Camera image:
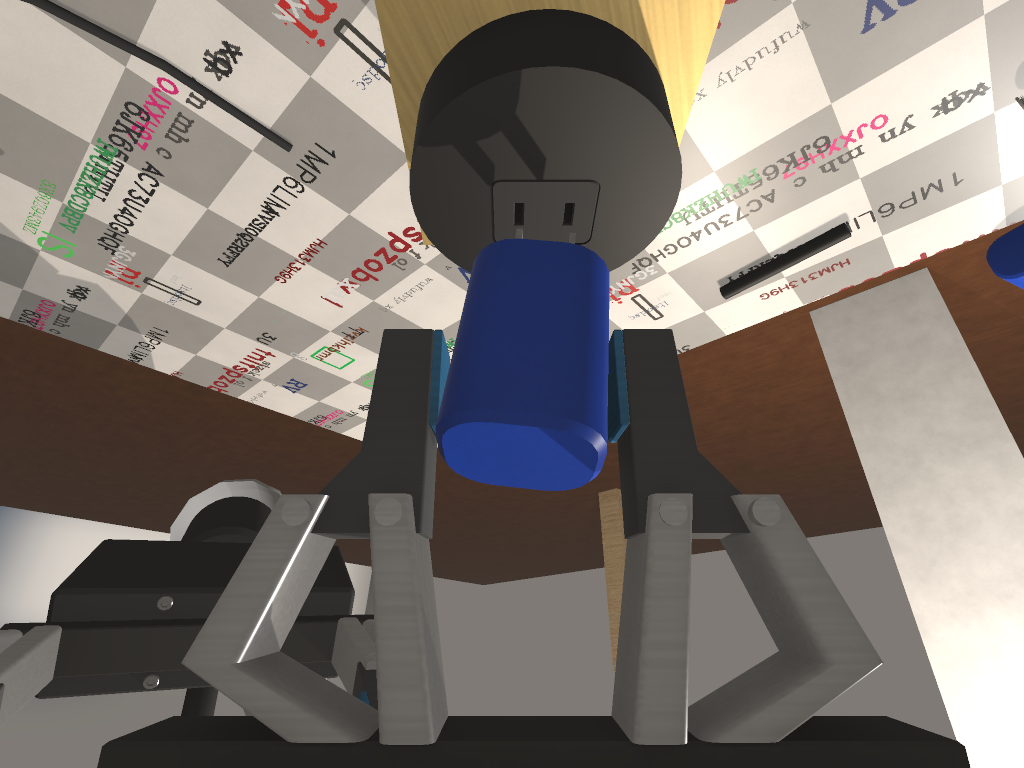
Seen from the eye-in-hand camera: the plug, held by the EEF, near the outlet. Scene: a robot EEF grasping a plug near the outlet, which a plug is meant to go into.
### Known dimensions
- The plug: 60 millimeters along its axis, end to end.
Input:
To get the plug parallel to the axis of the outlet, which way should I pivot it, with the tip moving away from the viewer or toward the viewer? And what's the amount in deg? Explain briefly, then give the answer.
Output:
If it were straight, the plug would be seen about 45° from end-on
It's seen about 40° from end-on
Its back end leans 45 - 40 = 5° toward the viewer, so its tip points away from the viewer
Answer: 5° toward
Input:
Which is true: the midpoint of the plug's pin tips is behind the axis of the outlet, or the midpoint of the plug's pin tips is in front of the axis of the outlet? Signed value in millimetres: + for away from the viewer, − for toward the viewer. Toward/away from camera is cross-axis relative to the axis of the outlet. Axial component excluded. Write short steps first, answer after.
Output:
Tip at x=545, y=240, outlet at x=543, y=214
Gap along the axis ≈ 10.0 mm
Pushed straight in, it lands at x=544, y=211
Its miss has a component of 3.2 px toward the viewer
Scale that way ≈ 3.02 px/mm
Offset = 3.2 / 3.02 = 1.1 mm
Answer: -1.1
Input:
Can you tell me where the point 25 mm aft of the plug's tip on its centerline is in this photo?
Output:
x=536, y=315
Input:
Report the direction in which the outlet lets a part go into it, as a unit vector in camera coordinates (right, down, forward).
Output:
[0.00, -0.87, 0.49]
